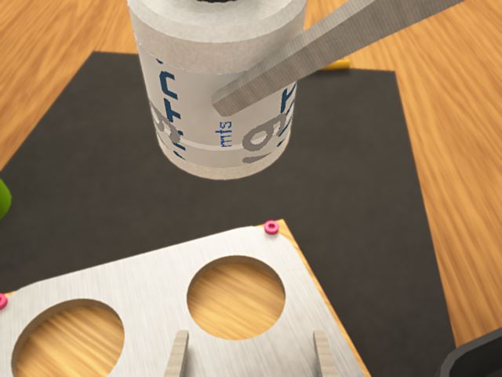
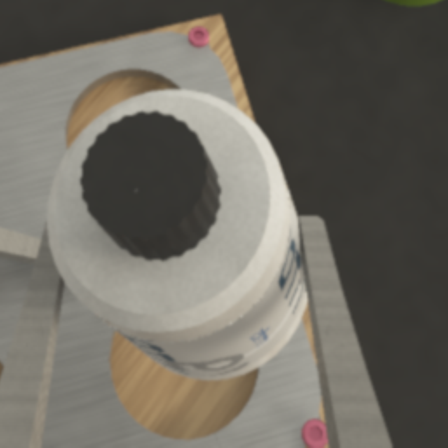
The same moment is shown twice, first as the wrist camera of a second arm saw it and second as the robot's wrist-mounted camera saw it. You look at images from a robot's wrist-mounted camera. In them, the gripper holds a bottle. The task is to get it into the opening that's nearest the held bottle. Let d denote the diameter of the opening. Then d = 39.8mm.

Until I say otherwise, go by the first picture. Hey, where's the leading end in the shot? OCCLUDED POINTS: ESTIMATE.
[224, 130]
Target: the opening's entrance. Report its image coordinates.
[236, 294]
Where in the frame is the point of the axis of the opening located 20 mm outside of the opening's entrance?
[235, 263]
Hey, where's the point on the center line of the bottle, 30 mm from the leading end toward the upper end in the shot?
[220, 46]
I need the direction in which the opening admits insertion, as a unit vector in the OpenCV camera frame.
[-0.01, 0.72, 0.69]
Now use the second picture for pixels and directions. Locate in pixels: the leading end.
[213, 275]
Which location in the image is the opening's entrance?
[184, 354]
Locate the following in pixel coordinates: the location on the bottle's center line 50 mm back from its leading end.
[157, 193]
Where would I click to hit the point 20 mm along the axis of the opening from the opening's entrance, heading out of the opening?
[184, 340]
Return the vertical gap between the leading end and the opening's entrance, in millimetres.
76.8 mm
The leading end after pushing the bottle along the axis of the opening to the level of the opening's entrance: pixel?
[206, 345]
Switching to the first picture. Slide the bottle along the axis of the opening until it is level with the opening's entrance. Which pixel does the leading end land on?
[229, 282]
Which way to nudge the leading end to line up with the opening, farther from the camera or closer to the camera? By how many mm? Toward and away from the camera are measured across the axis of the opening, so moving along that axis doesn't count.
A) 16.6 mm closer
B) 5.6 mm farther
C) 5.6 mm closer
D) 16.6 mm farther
C
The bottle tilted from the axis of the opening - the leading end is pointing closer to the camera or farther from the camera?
Farther
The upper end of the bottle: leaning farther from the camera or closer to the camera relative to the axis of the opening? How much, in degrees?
Closer, 11 degrees
